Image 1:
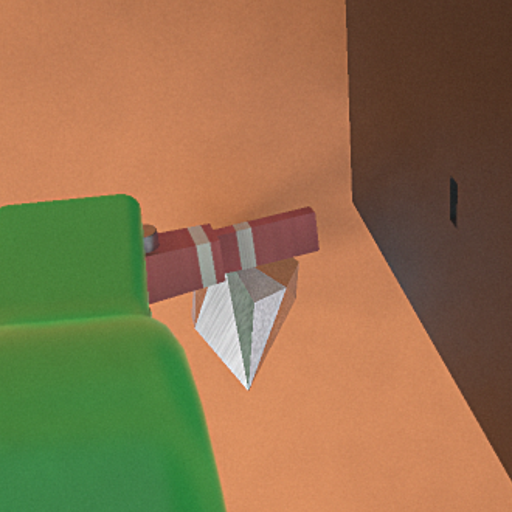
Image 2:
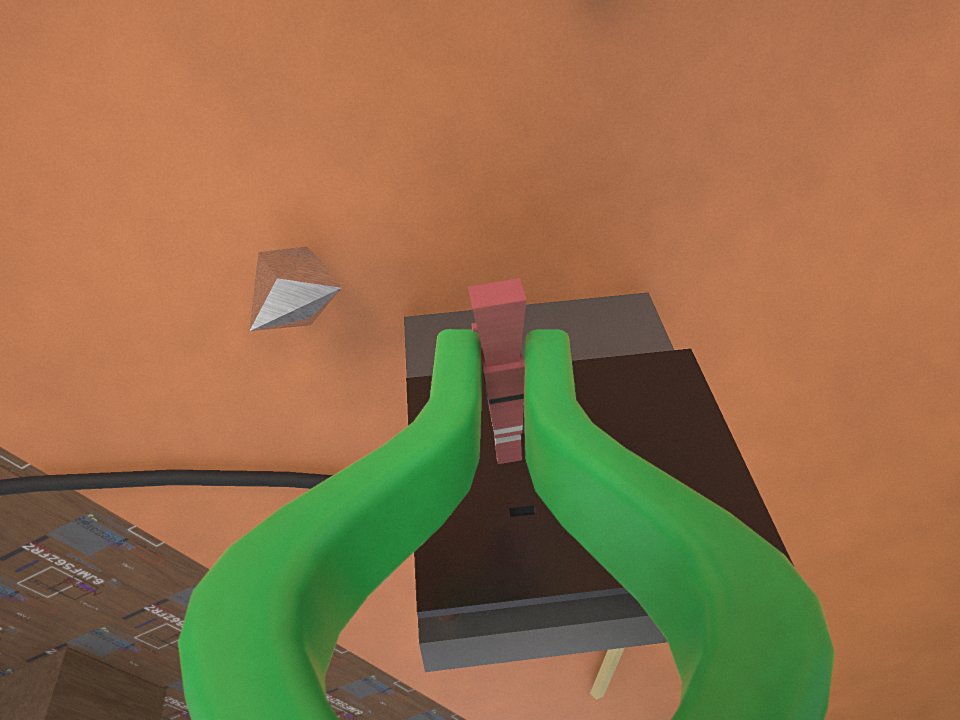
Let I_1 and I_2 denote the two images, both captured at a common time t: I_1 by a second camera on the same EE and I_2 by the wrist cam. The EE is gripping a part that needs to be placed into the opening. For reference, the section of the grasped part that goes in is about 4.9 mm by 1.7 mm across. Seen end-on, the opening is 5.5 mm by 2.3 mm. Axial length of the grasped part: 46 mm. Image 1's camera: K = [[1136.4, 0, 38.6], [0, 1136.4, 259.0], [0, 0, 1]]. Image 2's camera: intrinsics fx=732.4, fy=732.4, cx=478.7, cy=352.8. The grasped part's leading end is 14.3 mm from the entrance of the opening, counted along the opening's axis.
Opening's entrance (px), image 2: x=522, y=511
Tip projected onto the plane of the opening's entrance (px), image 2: x=510, y=501
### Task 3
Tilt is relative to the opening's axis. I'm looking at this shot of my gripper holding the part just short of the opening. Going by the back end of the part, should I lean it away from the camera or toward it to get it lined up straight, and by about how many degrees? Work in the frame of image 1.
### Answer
Away from the camera, 3.3°
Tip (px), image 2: x=509, y=458
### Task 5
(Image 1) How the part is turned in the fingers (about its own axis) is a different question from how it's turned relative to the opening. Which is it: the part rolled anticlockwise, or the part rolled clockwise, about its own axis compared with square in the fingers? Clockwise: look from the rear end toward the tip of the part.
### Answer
Anticlockwise
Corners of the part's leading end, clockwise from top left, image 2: x=496, y=457, x=520, y=453, x=521, y=460, x=497, y=464
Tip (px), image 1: x=315, y=228
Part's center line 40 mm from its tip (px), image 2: x=498, y=319
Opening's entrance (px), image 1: x=453, y=201
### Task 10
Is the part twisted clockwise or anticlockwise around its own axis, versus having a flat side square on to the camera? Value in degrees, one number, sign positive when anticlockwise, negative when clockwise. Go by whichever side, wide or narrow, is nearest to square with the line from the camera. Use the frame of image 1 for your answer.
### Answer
-29.2
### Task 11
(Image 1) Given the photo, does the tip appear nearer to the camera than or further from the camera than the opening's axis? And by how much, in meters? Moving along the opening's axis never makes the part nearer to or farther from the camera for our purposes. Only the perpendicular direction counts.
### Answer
Further, 0.004 m
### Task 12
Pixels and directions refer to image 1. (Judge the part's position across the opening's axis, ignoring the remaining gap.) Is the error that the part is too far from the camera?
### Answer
Yes
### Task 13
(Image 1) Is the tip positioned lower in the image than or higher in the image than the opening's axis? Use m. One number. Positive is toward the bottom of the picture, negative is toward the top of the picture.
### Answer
0.000
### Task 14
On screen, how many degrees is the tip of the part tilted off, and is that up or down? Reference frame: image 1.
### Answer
4.6°, up
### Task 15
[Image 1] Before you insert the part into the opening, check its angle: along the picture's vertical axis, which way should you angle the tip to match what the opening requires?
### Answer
Down
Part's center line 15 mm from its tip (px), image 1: x=184, y=260
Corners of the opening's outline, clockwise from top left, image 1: x=450, y=174, x=457, y=184, x=456, y=229, x=449, y=219
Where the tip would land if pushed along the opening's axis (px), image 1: x=444, y=207
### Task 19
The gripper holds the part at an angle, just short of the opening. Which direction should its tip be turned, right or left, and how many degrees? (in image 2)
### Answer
Left, 1.6 degrees
